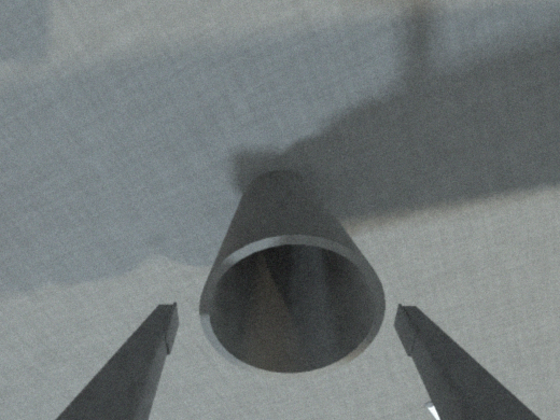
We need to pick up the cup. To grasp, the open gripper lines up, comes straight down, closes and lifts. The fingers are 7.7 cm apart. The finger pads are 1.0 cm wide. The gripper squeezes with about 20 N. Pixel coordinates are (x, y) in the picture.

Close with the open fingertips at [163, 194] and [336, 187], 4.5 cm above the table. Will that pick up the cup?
No
